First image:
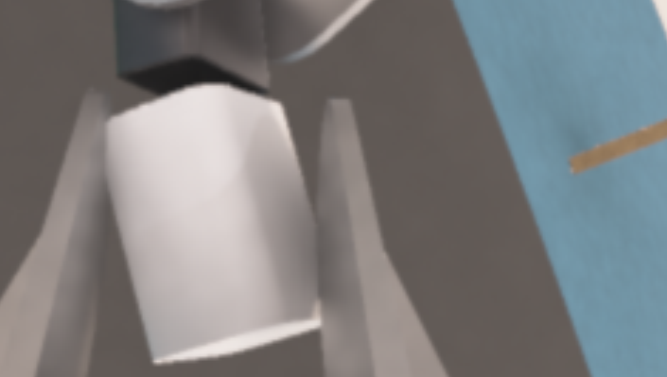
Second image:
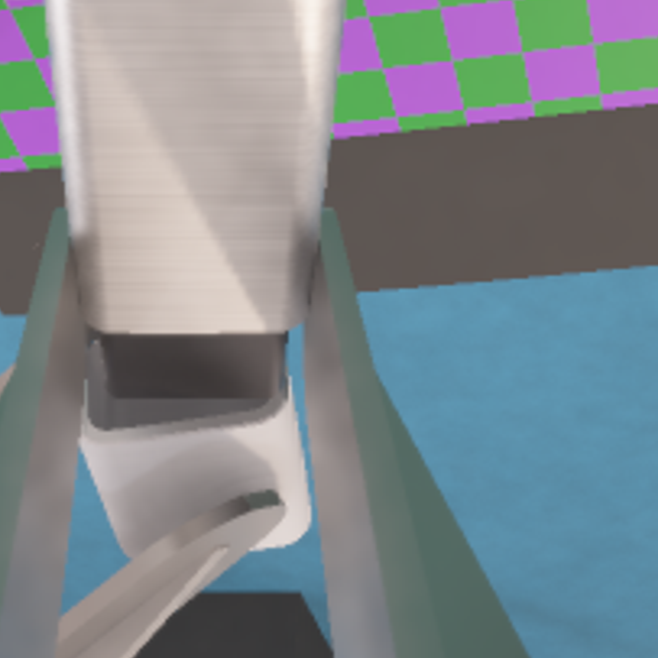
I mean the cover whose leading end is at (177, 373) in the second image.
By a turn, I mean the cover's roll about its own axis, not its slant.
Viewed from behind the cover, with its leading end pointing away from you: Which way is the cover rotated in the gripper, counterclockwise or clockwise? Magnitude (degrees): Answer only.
Counterclockwise, 26°

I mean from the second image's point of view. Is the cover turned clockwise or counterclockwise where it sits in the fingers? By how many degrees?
Clockwise, 26°

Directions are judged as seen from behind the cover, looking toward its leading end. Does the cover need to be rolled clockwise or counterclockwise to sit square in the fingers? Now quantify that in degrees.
Clockwise, 26°

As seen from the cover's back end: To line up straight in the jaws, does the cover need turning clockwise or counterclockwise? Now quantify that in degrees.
Clockwise, 26°
